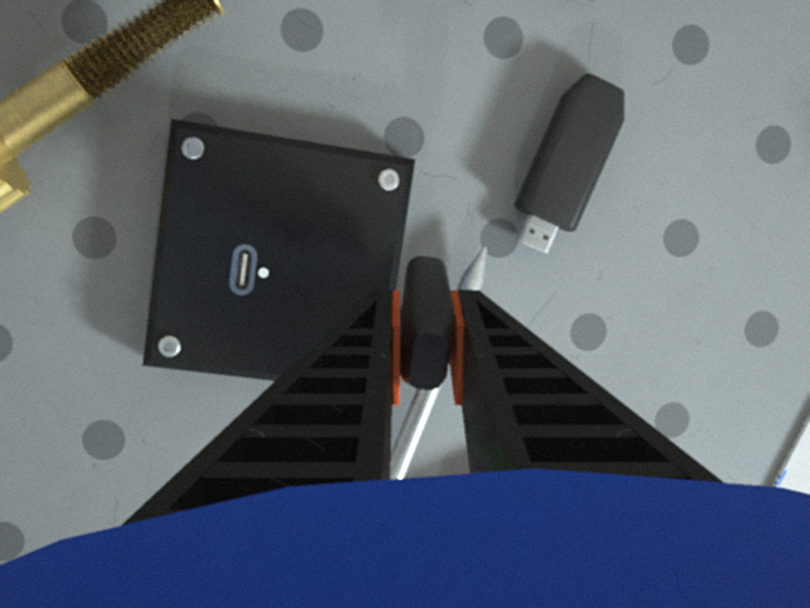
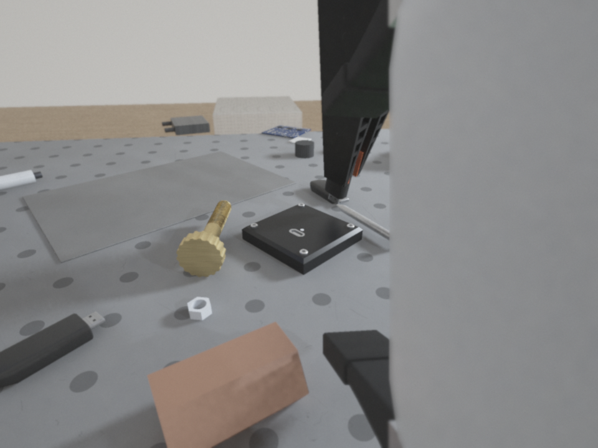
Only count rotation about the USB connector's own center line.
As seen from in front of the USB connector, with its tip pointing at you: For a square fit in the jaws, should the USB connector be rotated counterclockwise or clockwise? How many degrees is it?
7 deg clockwise

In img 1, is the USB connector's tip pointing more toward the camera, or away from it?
Away

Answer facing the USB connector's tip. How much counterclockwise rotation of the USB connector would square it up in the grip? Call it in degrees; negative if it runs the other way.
-7
